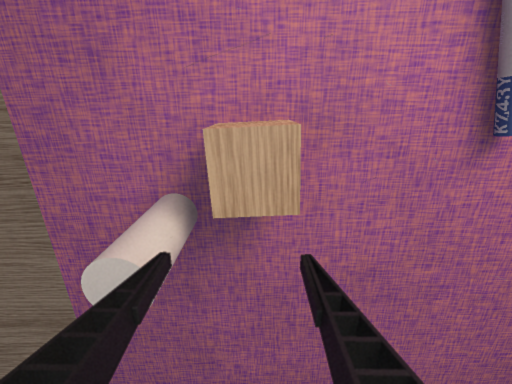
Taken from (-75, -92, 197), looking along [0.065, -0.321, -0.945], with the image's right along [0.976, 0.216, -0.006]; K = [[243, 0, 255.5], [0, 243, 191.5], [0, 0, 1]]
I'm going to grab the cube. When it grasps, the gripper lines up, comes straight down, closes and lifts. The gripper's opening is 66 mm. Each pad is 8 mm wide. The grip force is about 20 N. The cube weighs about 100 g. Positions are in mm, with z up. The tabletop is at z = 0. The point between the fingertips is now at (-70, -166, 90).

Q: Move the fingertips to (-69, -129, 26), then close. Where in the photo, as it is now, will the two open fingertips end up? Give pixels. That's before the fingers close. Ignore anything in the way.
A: (208, 162) and (301, 163)

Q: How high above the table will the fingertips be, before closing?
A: 26 mm

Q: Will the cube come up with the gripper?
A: Yes
